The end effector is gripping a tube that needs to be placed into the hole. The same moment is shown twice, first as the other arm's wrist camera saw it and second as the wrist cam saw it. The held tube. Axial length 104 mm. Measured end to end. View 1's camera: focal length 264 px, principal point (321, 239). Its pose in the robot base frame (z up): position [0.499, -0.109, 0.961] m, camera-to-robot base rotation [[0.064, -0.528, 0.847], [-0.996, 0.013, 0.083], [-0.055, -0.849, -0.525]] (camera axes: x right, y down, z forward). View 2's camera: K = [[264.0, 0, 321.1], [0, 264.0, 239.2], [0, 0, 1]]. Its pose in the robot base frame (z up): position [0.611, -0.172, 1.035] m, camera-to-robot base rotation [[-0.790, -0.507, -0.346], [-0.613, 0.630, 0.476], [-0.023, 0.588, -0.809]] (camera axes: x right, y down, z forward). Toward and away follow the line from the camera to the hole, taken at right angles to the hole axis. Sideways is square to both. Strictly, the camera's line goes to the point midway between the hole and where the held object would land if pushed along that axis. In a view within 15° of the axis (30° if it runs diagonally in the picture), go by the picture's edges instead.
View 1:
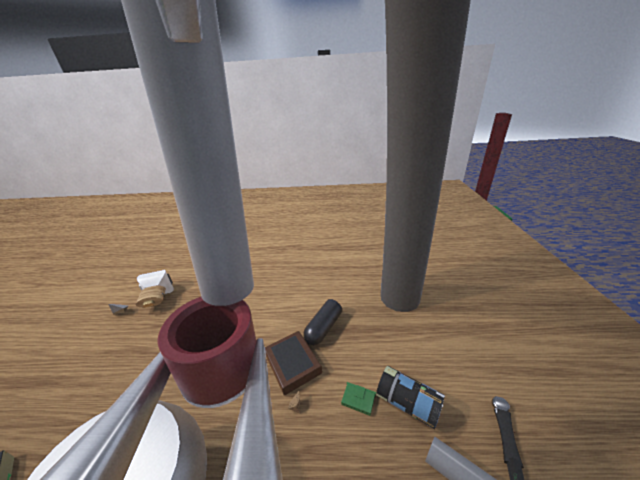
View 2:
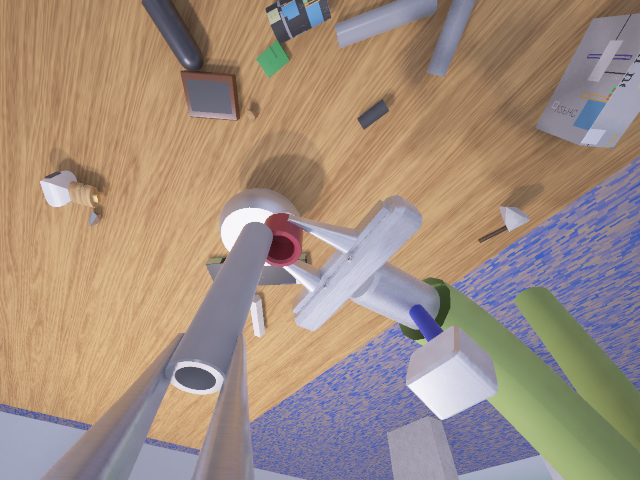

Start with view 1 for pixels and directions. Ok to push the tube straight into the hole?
Not yet. Move the tube 11.3 mm left and 15.3 mm closer to the camera. Then guide it straight in.
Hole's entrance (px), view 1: (206, 322)
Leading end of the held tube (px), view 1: (228, 287)
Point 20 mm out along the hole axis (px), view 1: (192, 282)
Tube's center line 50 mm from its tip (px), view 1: (205, 174)
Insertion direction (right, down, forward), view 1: [0.00, 0.85, 0.52]
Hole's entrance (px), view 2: (279, 249)
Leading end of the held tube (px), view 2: (257, 235)
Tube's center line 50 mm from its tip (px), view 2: (237, 282)
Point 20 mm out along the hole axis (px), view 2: (275, 267)
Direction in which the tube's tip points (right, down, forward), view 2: [0.01, -0.52, 0.85]
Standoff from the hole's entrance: 0.7 mm
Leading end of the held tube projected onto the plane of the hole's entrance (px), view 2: (257, 234)
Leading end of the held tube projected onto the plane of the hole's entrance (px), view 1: (228, 289)

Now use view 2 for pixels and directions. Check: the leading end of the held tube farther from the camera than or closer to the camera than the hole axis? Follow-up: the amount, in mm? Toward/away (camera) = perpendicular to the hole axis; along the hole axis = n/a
Closer, 7.3 mm

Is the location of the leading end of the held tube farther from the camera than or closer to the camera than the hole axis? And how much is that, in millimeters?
Closer, 7.3 mm
